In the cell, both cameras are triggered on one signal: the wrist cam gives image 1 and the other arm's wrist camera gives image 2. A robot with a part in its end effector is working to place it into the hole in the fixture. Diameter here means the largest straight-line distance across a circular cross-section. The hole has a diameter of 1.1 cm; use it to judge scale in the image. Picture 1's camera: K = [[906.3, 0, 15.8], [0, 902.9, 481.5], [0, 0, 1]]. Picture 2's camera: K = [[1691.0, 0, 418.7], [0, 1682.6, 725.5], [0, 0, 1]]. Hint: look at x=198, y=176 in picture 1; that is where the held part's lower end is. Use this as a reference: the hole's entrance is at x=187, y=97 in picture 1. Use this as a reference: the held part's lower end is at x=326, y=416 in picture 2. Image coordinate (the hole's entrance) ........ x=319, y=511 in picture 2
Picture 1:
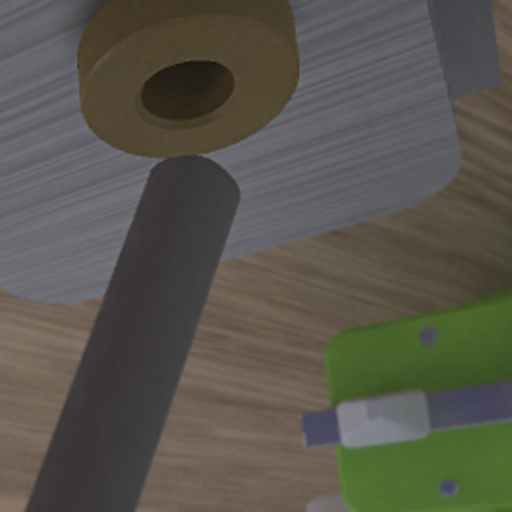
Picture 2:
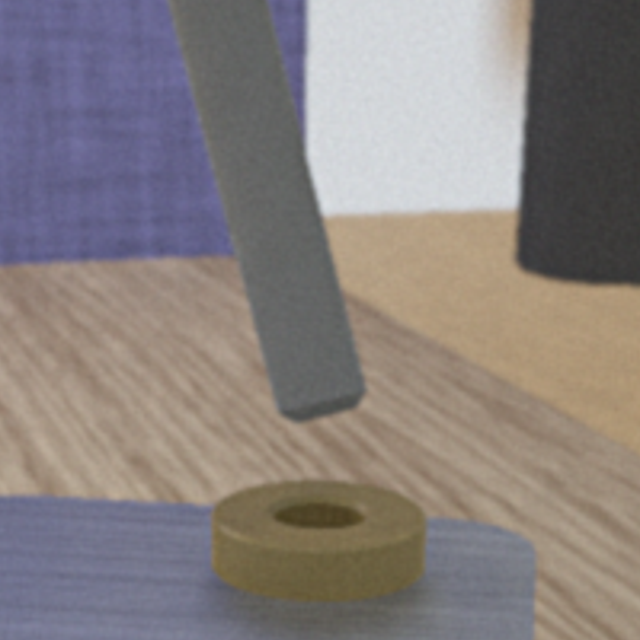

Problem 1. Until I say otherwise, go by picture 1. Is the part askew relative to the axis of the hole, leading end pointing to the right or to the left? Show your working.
Leading end at x=198, y=176
30 mm back along its center line: x=117, y=405
If it were straight, that would be at x=220, y=424
The difference has a component of 99.7 px to the left
At about 9.51 px/mm, that's 99.7 / 9.51 = 10.5 mm
Its back end leans asin(10.5 / 30) = 20° that way, so its leading end points to the right
Answer: right

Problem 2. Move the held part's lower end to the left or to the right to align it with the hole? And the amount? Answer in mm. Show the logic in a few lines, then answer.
Leading end at x=198, y=176, hole at x=187, y=97
Gap along the axis ≈ 11.4 mm
Pushed straight in, it lands at x=190, y=91
Its miss has a component of 3.0 px to the right
Scale that way ≈ 8.68 px/mm
Offset = 3.0 / 8.68 = 0.3 mm
Answer: left, 0.3 mm

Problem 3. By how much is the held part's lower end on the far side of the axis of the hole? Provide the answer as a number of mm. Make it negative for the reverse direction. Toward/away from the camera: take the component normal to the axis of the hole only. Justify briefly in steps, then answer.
Picture 1: leading end at x=198, y=176, hole at x=187, y=97
Picture 2: leading end at x=326, y=416, hole at x=319, y=511
Let g be the gap along the axis, d the offset away from picture 1's camera, and s the offset to the right in picture 1
s ≈ 0.3 mm
In picture 1 it looks 8.7 mm out along the axis: 0.81 g + 0.59 d = 8.7
In picture 2 it looks 11.0 mm out along the axis: 0.95 g - 0.29 d - 0.14 s = 11.0
Solving: g = 11.4 mm, d = -0.9 mm
Answer: -0.9

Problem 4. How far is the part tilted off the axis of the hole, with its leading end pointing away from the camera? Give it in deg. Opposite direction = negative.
8
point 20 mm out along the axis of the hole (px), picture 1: x=201, y=248
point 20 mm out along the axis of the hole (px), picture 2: x=320, y=344
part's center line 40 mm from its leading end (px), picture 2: x=234, y=66
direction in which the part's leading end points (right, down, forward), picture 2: [0.25, 0.95, 0.19]
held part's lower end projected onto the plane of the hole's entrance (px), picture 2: x=325, y=509
